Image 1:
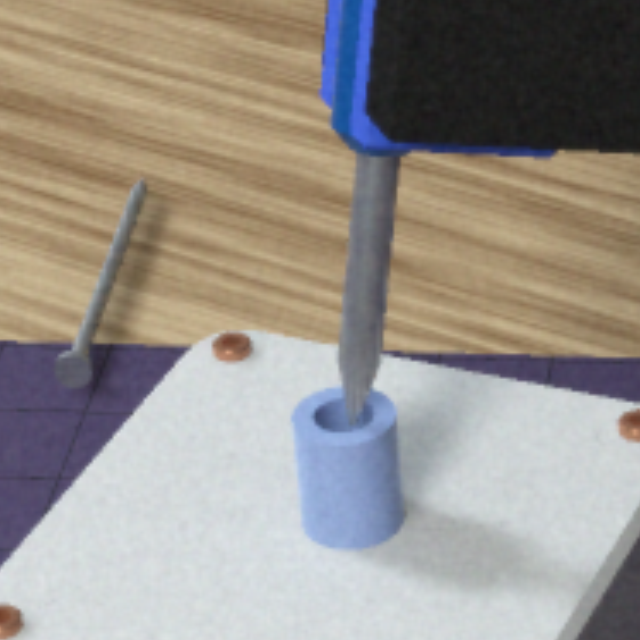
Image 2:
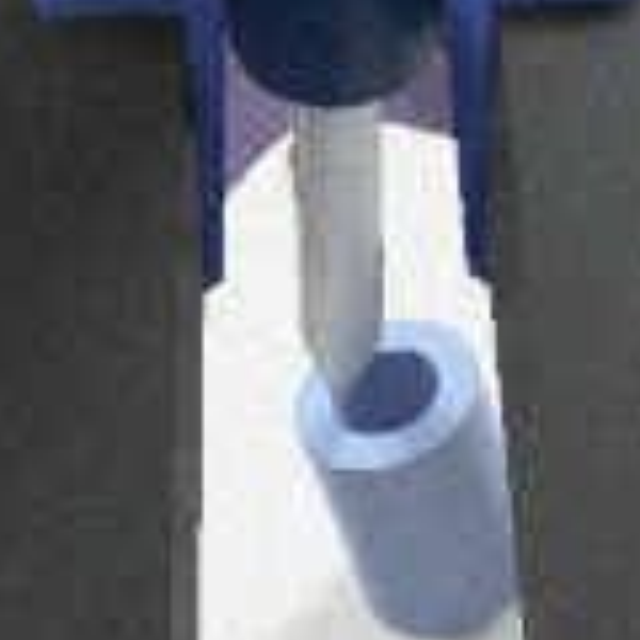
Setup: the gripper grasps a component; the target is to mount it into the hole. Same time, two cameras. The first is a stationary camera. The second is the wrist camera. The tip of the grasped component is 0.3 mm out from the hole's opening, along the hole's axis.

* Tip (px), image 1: (353,424)
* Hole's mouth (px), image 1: (343,415)
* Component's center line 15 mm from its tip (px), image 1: (367,271)
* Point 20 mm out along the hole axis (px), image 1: (328,236)
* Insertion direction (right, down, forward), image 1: [0.07, 0.90, 0.42]
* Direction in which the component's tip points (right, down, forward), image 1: [-0.09, 0.99, 0.13]
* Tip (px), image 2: (342,404)
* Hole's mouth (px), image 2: (385,391)
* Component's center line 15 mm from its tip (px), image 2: (338,219)
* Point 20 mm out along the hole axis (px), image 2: (268,87)
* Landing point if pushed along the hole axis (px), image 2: (344,407)
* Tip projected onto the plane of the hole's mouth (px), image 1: (353,427)
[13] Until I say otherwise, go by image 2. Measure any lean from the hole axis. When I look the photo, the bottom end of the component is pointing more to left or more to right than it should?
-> left
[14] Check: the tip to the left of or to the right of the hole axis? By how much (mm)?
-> 2.3 mm left
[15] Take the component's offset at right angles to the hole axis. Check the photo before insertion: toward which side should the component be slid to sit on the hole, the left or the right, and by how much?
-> The right, 2.3 mm
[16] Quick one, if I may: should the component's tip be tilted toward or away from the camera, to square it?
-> Toward
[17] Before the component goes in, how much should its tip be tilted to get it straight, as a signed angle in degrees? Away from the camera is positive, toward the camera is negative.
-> -16°
